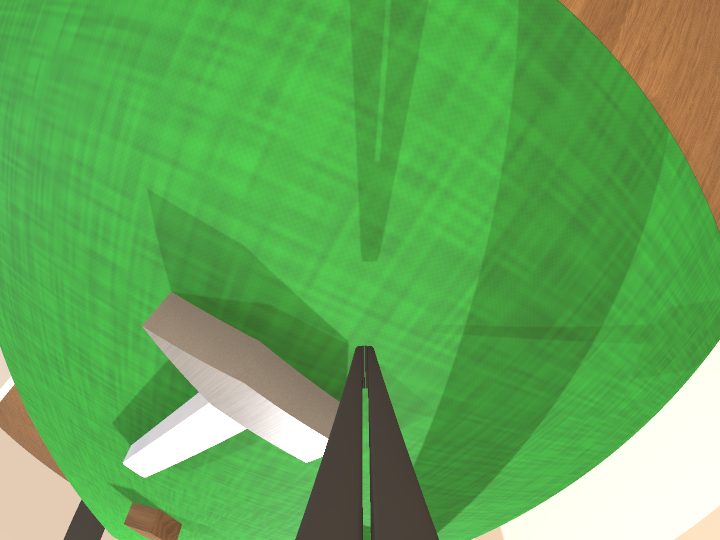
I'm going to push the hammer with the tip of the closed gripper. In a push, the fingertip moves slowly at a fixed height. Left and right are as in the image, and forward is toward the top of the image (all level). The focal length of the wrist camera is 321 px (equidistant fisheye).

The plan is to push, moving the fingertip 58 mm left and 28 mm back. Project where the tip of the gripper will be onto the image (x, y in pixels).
(235, 390)

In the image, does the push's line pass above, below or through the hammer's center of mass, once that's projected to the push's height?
Above it

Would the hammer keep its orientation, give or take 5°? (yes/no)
no
